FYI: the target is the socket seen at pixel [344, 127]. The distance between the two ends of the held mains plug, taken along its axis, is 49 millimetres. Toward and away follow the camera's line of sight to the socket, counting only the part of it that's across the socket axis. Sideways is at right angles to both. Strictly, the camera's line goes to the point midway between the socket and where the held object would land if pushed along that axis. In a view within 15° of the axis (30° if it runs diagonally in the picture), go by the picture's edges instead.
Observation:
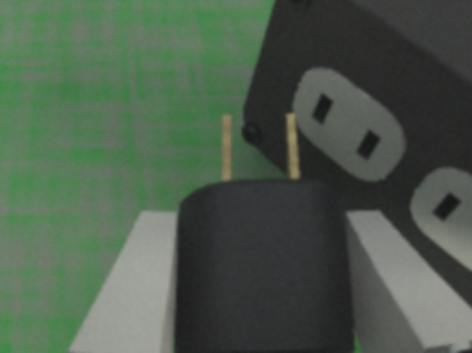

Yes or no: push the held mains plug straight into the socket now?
No. Swing the held mains plug's tail end 47 degrees toward the top of the picture and 5 degrees to the far side, pivoting on its tip. Turn it 7 degrees clockwise, as seen from its tail end. Shift the held mains plug 0.012 m toward the bottom of the picture and 0.005 m to the near side. Then push it straight in.
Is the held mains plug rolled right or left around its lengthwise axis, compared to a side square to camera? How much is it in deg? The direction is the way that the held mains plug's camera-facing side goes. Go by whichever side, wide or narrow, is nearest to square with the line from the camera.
right, 2 degrees
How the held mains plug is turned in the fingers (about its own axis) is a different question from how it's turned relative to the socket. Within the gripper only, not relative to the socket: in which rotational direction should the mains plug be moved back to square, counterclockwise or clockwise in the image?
Clockwise
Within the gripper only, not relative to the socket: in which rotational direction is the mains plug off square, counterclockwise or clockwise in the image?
Counterclockwise
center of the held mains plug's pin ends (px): (258, 120)
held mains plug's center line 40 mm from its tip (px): (263, 318)
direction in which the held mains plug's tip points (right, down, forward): [0.02, -0.79, 0.61]
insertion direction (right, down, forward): [0.71, -0.39, 0.59]
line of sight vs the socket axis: 47 degrees
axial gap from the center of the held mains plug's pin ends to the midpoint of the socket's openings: 0.013 m
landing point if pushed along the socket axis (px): (297, 91)
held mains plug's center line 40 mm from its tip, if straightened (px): (100, 232)
